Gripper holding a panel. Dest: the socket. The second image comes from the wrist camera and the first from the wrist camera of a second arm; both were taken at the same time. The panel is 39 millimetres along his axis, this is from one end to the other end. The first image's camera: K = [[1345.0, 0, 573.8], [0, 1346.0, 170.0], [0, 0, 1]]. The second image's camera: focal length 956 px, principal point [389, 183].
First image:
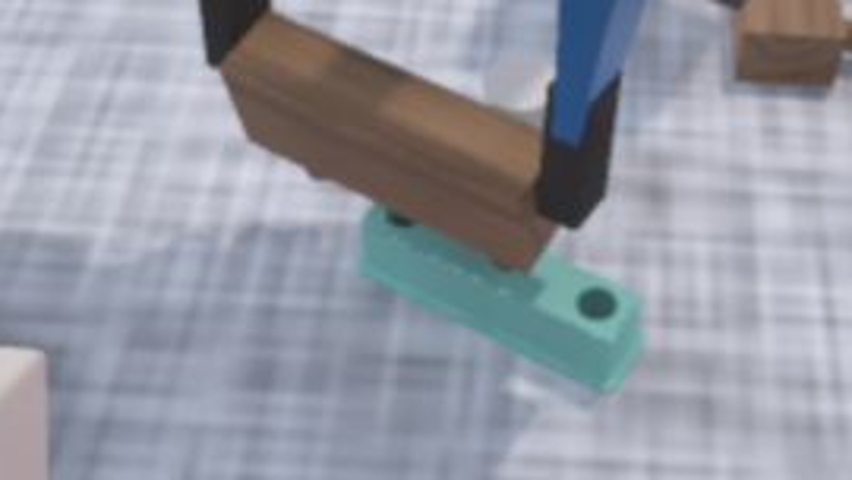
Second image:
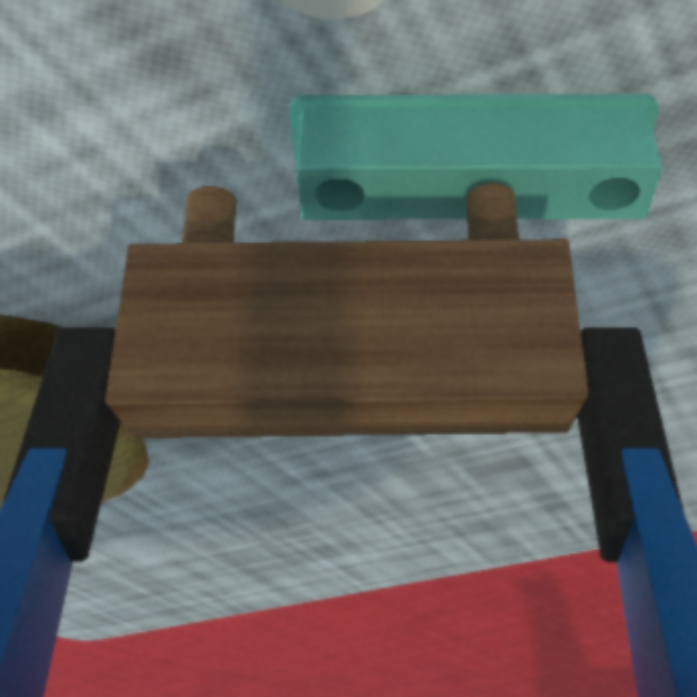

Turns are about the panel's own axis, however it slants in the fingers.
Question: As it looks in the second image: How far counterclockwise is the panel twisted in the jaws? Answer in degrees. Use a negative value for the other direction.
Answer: 0
